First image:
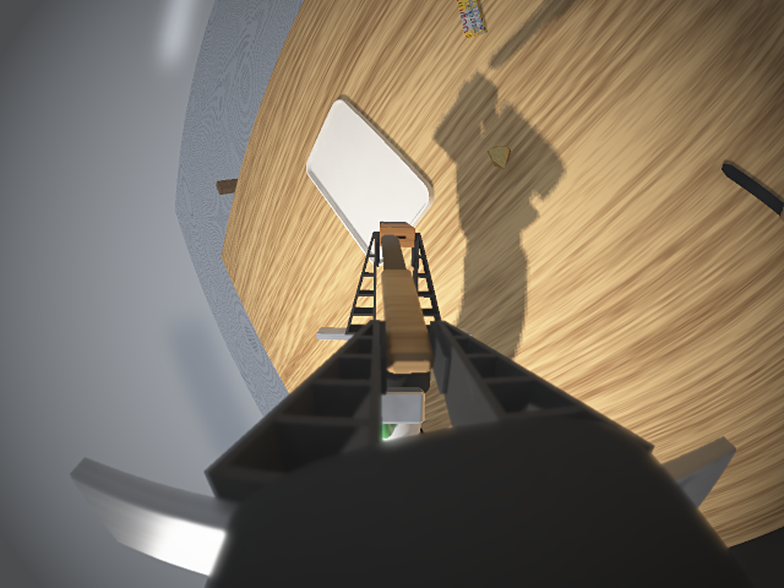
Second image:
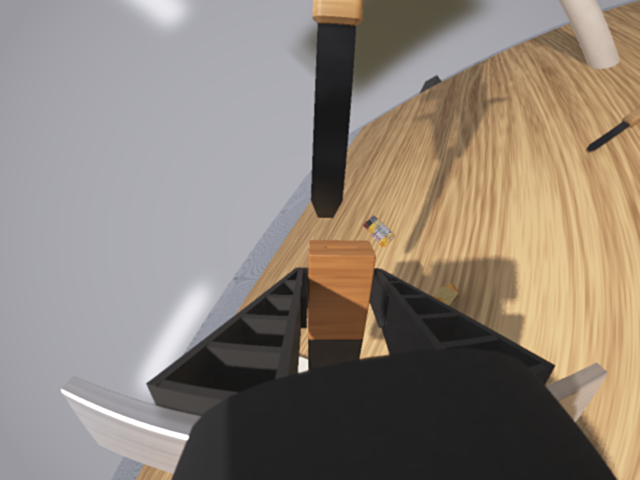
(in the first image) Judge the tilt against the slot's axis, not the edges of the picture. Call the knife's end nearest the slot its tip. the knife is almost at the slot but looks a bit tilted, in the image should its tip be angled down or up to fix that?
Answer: its tip should be angled down.
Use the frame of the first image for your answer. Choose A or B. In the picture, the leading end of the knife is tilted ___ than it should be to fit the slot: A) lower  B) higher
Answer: B
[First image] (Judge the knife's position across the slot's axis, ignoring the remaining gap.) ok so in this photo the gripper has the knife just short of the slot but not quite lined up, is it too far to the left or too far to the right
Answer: too far to the left
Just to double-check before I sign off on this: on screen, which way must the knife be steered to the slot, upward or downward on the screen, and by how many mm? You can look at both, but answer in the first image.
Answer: Downward, 2.8 mm
